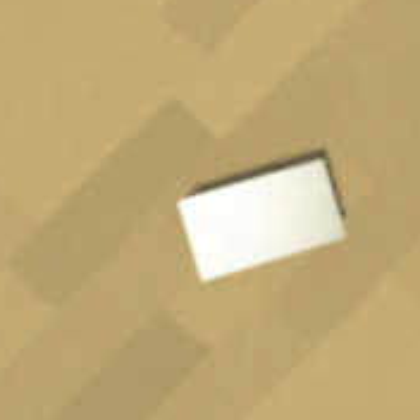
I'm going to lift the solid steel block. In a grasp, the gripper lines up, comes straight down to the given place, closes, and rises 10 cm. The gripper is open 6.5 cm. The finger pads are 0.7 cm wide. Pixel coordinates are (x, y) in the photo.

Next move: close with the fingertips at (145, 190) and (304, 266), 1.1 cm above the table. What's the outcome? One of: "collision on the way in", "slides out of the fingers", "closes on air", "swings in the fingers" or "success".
slides out of the fingers
